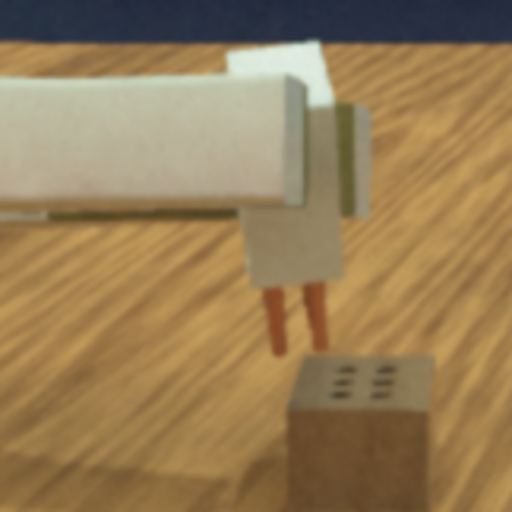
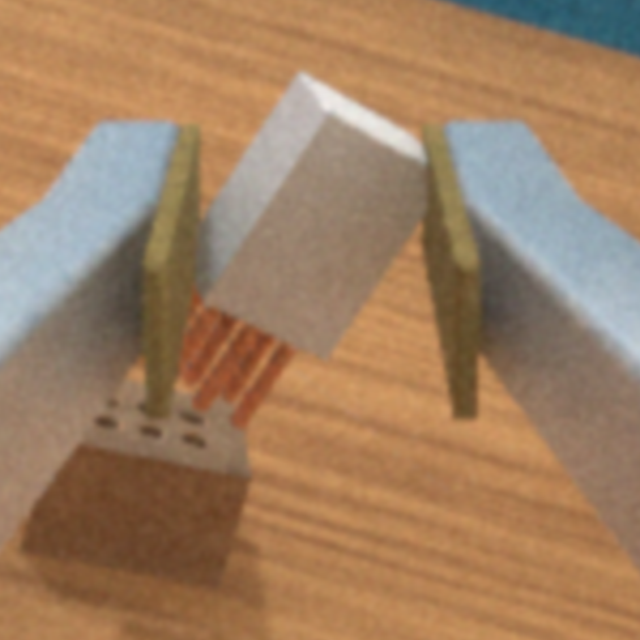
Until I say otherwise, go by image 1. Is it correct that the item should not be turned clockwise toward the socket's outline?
No
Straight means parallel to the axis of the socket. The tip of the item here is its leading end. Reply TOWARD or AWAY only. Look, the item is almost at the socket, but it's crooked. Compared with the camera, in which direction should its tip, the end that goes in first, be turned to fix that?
TOWARD
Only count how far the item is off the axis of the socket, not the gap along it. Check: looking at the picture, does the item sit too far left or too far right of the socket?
Too far left
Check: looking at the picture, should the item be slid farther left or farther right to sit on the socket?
Farther right
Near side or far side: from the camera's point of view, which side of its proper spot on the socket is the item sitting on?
Near side
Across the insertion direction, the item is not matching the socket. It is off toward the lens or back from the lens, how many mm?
Toward the lens, 2 mm.
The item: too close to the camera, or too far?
Too close
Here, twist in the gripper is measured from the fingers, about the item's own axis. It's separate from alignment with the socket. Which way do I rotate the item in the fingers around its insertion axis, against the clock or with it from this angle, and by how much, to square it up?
With the clock, 20°
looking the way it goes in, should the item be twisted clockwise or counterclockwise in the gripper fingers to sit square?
clockwise
